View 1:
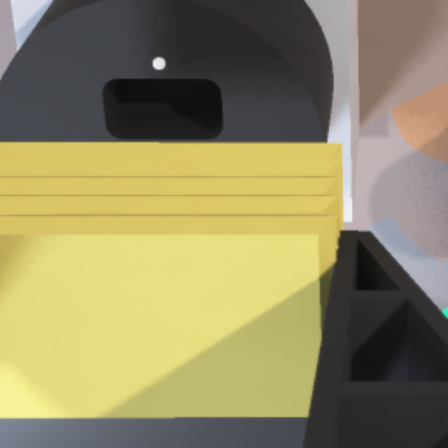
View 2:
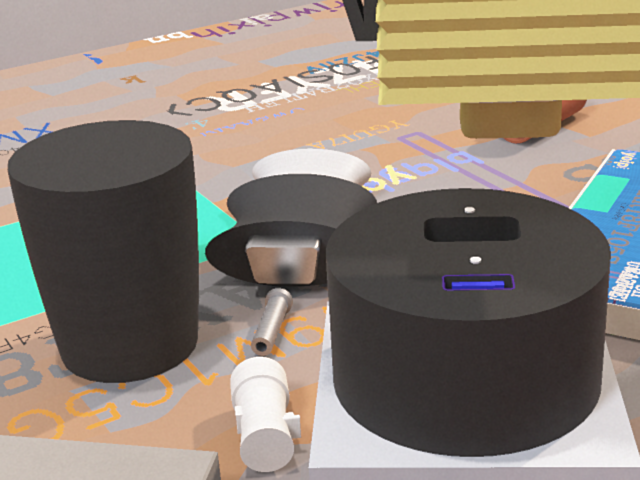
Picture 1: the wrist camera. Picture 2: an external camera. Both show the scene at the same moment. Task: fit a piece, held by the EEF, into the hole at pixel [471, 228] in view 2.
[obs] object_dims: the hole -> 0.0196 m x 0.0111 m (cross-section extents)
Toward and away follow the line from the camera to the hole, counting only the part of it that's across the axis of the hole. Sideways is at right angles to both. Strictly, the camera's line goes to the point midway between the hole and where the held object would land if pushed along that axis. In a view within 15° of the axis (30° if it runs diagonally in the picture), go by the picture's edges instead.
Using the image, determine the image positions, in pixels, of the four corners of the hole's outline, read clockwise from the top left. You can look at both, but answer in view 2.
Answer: (423, 217), (517, 215), (522, 240), (424, 242)
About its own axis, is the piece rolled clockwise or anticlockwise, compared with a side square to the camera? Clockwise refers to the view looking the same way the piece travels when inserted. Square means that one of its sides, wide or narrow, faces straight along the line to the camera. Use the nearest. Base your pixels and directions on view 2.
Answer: anticlockwise
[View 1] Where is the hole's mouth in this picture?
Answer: (163, 109)
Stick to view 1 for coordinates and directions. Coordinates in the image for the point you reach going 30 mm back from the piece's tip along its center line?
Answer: (148, 312)
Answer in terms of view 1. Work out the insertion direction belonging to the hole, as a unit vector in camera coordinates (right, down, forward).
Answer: [-0.01, -0.42, 0.91]
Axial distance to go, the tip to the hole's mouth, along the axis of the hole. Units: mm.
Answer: 23 mm
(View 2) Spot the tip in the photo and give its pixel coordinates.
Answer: (509, 128)
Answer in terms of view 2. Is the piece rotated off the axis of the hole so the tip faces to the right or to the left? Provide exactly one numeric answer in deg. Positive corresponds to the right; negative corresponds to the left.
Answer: 0
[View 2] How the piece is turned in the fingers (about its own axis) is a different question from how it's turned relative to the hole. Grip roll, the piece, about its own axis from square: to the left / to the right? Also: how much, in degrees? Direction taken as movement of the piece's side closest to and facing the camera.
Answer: 0°
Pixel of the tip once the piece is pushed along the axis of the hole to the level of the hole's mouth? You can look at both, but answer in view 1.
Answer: (205, 130)
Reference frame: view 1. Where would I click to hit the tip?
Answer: (184, 198)
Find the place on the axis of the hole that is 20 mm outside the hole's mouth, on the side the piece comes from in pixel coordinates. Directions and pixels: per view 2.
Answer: (472, 137)
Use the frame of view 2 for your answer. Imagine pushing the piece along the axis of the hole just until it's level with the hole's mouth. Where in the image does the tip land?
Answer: (506, 236)
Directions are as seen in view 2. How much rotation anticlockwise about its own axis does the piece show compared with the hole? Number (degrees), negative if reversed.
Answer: 0
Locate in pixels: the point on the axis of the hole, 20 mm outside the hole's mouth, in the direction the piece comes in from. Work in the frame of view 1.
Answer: (140, 166)
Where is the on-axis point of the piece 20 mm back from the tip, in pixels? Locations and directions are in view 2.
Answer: (511, 26)
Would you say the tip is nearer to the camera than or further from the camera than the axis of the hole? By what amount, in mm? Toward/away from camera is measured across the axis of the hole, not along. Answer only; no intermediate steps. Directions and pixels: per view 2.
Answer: nearer, 3 mm
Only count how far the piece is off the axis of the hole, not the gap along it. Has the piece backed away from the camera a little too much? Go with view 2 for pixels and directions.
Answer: No
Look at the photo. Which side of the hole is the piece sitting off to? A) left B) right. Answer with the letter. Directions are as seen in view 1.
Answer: B
